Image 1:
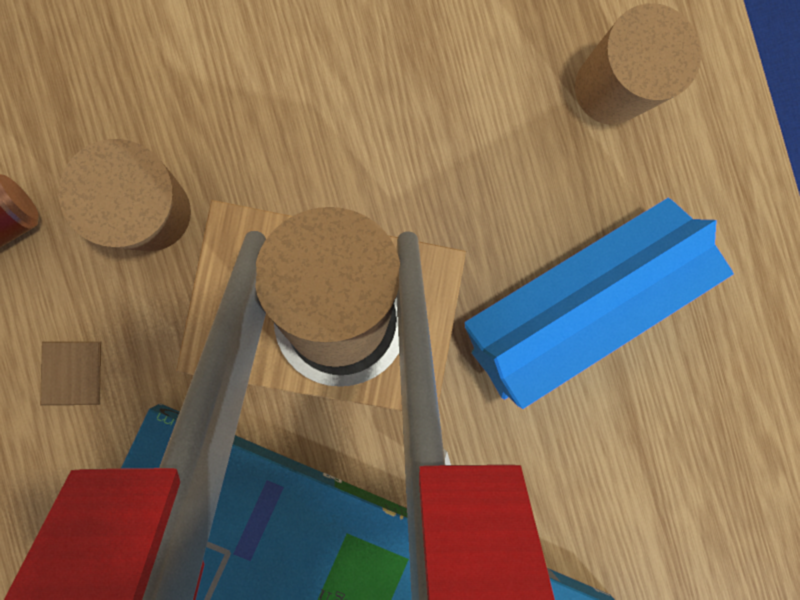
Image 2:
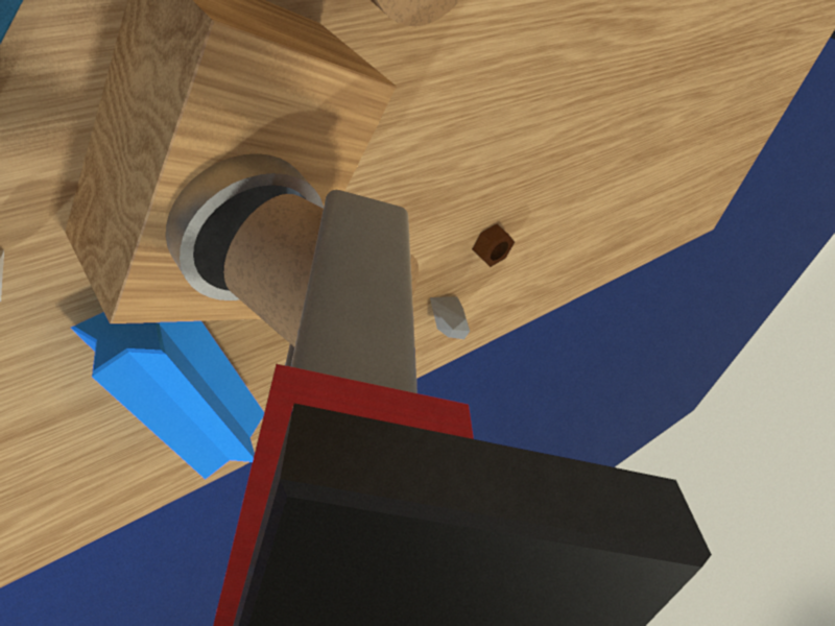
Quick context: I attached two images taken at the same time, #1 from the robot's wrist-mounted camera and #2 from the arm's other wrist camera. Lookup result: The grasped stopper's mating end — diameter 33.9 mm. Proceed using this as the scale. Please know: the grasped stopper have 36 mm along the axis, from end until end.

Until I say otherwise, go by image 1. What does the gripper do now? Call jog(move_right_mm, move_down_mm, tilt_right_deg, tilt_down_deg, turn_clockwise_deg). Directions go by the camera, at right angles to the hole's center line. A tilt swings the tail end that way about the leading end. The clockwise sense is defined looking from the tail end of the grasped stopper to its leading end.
jog(1.5, 1.0, 4, 18, 0)
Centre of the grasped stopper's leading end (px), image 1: [336, 316]
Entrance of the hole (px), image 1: [341, 319]
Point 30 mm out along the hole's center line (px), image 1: [342, 320]
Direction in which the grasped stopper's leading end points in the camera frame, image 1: [-0.04, 0.34, 0.94]
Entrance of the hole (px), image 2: [256, 240]
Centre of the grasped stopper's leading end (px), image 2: [270, 247]
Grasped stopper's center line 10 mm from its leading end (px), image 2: [297, 266]
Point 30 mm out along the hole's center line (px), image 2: [311, 313]
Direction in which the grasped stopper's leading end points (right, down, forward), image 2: [-0.79, -0.52, 0.32]
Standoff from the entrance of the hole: 5.0 mm
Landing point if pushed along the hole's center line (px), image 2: [261, 236]
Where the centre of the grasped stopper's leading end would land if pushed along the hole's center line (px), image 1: [336, 316]

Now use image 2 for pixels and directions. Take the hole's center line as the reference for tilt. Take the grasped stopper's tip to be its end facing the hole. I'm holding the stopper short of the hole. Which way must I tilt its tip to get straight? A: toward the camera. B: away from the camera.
B

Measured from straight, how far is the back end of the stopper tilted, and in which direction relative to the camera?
9°, away from the camera
